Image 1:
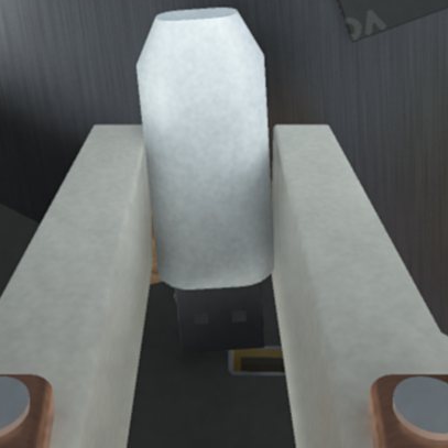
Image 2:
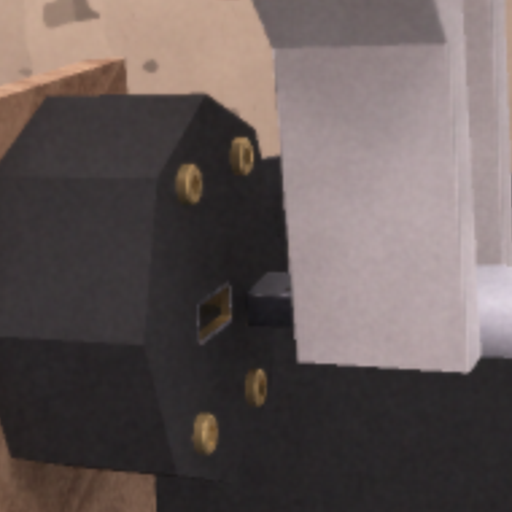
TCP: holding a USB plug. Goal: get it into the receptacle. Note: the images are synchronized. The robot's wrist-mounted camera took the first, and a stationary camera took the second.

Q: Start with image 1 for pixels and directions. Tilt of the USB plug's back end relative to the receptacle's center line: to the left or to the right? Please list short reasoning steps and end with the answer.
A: Tip at (222, 341)
30 mm back along its center line: (207, 149)
If it were straight, that would be at (223, 151)
The difference has a component of 16.7 px to the left
At about 7.53 px/mm, that's 16.7 / 7.53 = 2.2 mm
Its back end leans asin(2.2 / 30) = 4° that way, so its tip points to the right
So: Left
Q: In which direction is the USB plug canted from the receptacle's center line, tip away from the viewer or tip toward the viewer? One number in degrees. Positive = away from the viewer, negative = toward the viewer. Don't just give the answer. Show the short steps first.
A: If it were straight, the USB plug would be seen about 50° from end-on
It's seen about 52° from end-on
Its back end leans 52 - 50 = 2° away from the viewer, so its tip points toward the viewer
So: -2
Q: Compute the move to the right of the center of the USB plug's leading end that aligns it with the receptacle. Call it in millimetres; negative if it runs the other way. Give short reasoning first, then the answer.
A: Tip at (222, 341), receptacle at (274, 360)
Gap along the axis ≈ 3.5 mm
Pushed straight in, it lands at (222, 361)
Its miss has a component of 52.0 px to the left
Scale that way ≈ 6.86 px/mm
Offset = 52.0 / 6.86 = 7.6 mm
So: 7.6
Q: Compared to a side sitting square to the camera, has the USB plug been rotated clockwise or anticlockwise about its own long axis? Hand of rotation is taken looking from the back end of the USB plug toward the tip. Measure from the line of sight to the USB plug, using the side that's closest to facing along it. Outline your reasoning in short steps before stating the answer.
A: Across its tip, its midline runs from (181, 343) to (264, 338)
Square to the camera, that would run from (181, 344) to (263, 337)
So it's rolled about 2° clockwise
So: Clockwise
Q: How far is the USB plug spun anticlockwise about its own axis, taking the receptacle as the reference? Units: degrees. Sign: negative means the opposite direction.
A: 1
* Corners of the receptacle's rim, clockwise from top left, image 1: (232, 348), (314, 349), (318, 373), (232, 371)
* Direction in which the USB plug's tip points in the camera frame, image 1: [0.07, 0.96, 0.26]
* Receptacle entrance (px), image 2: (214, 312)
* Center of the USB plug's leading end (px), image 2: (256, 298)
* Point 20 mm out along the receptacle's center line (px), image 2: (358, 320)
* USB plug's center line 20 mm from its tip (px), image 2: (401, 305)
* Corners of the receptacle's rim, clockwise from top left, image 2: (197, 307), (227, 285), (230, 318), (199, 341)
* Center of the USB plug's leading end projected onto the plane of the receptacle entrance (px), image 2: (232, 296)
